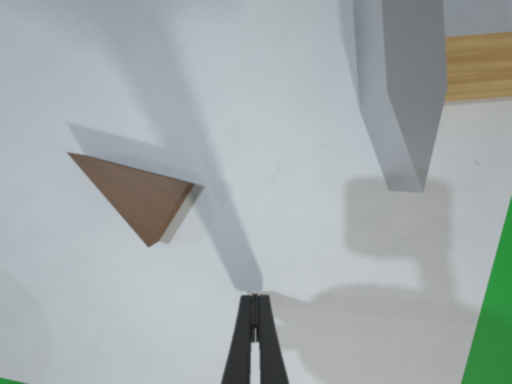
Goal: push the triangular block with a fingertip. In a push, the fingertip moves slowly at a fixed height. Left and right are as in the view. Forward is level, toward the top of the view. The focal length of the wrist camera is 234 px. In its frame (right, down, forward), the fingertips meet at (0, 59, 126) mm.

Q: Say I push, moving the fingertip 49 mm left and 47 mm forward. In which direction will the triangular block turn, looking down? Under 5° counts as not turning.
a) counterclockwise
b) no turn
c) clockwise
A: b

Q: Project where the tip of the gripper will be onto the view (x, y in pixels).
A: (163, 213)
